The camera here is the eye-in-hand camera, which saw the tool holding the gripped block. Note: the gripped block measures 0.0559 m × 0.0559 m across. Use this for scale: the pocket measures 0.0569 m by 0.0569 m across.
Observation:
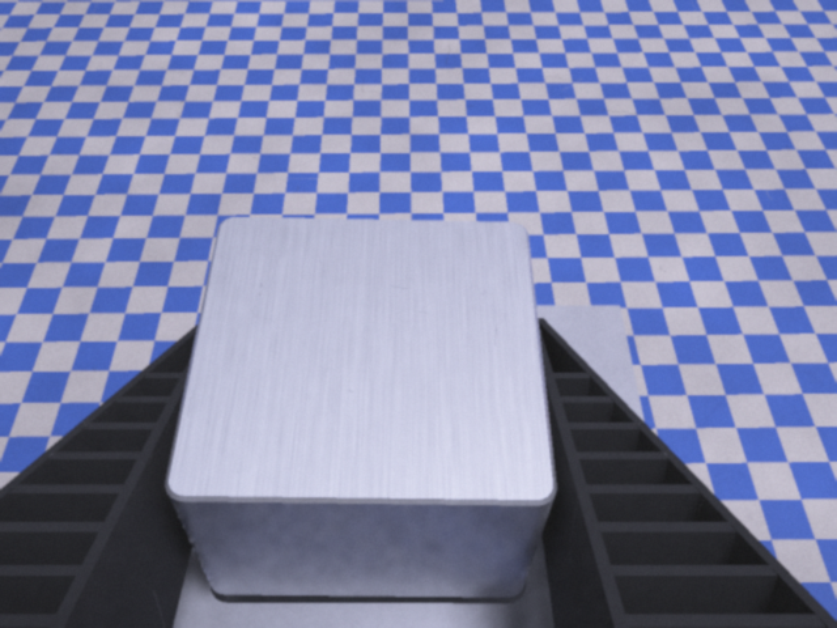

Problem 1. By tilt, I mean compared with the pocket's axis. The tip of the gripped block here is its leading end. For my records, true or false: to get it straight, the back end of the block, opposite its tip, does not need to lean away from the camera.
False
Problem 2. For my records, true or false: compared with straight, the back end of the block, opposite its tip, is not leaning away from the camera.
True
